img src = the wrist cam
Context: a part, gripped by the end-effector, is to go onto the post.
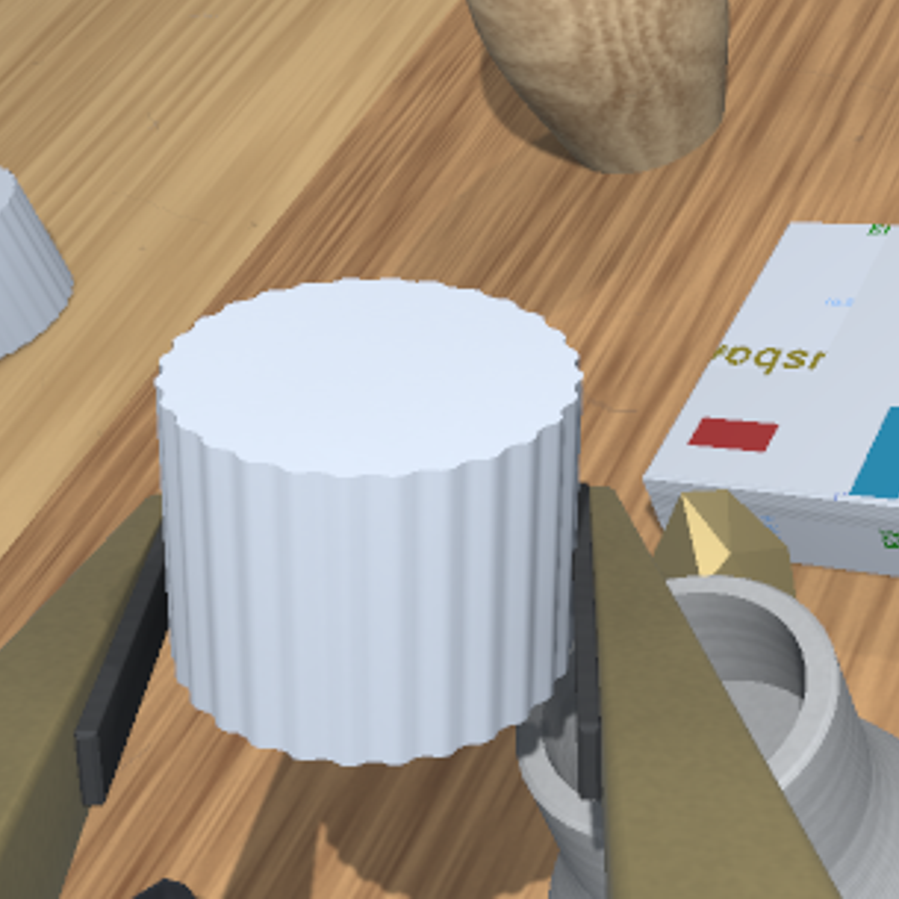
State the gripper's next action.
Tilt the part's top 22° to the left and 4° toward the viewer, pivoting on its leading end. Shift the part 19.1 mm to the right and 7.9 mm toward the viewer. Then guide it straight on.
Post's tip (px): x=671, y=696
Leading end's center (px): x=373, y=634
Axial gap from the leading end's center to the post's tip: 13.0 mm
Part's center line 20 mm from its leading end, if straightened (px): x=273, y=451
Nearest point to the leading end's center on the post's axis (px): x=622, y=583
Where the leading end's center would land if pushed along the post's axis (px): x=430, y=741
